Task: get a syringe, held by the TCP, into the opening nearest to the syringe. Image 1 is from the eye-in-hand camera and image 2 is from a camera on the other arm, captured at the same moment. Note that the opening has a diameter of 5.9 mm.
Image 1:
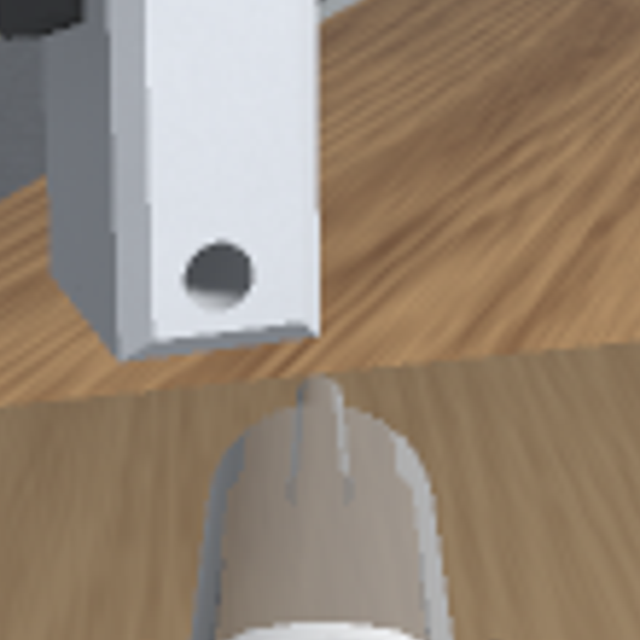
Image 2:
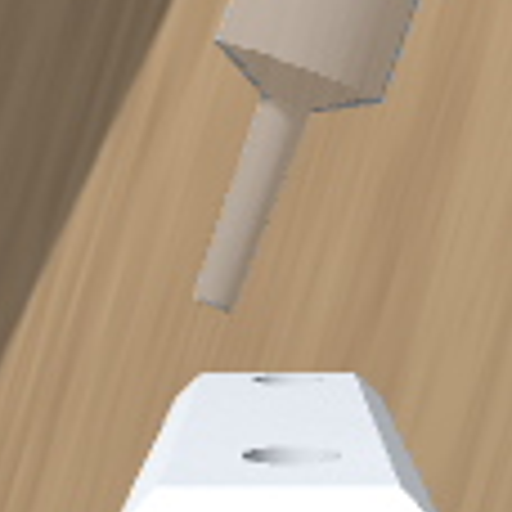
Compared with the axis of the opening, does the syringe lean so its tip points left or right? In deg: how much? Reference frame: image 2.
20.2 degrees left

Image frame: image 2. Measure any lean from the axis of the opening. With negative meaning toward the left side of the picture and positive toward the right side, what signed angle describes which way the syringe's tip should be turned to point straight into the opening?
+20.2°

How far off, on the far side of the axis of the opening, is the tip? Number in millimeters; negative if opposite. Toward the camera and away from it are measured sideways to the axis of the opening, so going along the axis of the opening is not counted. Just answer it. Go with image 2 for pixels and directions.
9.4
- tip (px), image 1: x=319, y=396
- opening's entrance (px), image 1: x=218, y=277
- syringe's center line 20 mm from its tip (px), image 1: x=320, y=499
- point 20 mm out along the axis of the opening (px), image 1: x=302, y=357
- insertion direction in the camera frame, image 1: [-0.34, -0.19, 0.92]
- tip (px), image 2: x=211, y=304
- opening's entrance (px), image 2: x=288, y=379
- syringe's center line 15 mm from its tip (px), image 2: x=270, y=145
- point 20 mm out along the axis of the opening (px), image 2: x=287, y=135
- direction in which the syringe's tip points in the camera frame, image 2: [-0.35, 0.94, -0.03]
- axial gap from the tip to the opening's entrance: 5.4 mm
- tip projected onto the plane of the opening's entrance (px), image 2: x=211, y=366
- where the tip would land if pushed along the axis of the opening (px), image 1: x=296, y=374

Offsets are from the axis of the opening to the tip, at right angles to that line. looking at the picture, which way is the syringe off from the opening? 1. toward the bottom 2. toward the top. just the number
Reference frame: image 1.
1

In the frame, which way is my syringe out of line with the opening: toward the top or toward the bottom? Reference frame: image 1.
bottom
